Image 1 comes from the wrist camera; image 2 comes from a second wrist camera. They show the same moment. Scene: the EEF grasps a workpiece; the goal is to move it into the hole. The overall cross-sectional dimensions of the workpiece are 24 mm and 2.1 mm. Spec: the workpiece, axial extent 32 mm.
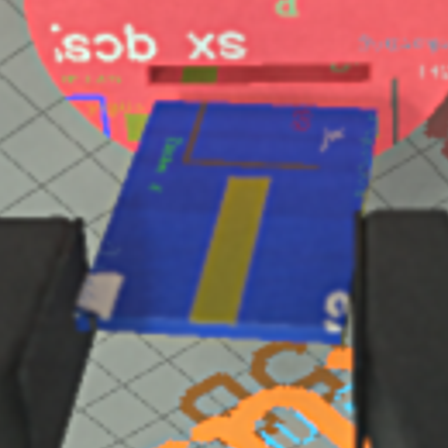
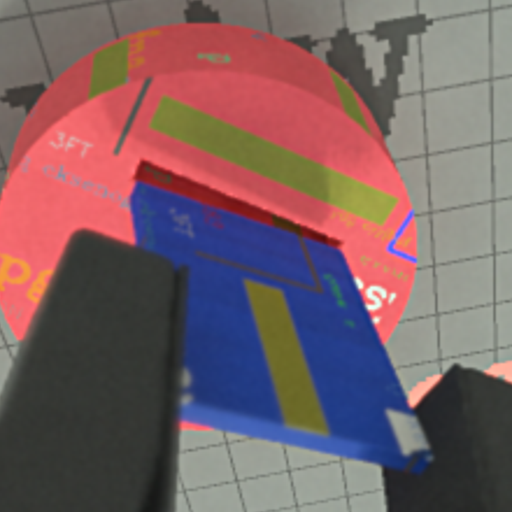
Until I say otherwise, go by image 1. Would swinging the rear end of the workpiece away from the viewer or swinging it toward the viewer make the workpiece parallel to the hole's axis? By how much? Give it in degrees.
toward, 1°
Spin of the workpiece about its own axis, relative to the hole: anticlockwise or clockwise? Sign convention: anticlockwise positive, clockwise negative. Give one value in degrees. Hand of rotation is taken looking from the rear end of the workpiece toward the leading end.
0
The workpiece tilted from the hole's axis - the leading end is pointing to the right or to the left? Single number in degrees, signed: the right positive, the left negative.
+6
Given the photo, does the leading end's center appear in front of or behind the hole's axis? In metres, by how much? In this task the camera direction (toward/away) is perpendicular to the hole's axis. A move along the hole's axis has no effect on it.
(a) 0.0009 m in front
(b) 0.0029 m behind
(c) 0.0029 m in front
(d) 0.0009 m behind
d
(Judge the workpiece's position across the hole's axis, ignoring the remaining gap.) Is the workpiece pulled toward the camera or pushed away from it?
pushed
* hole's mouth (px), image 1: (259, 75)
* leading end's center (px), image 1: (266, 110)
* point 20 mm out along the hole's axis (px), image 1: (246, 194)
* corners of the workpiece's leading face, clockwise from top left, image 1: (155, 98), (377, 107), (378, 122), (157, 114)
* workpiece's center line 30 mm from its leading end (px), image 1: (212, 314)
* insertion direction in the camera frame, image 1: [0.00, -0.54, 0.84]
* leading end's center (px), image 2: (240, 224)
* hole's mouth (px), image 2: (241, 212)
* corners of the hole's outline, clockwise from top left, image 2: (140, 159), (342, 242), (331, 259), (131, 179)
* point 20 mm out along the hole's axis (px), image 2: (257, 318)
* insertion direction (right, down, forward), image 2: [-0.14, -0.61, 0.78]
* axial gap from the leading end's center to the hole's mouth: 0.0050 m
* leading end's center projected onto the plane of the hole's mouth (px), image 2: (237, 201)
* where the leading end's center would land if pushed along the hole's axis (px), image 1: (269, 83)
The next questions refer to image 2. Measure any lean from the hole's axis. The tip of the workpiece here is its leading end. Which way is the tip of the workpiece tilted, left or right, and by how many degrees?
Left, 5 degrees
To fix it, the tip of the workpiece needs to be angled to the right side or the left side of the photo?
It needs to be angled to the right side.
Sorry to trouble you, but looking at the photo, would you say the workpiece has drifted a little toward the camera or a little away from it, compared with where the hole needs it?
toward
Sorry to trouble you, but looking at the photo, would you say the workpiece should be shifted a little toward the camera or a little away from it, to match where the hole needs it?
away
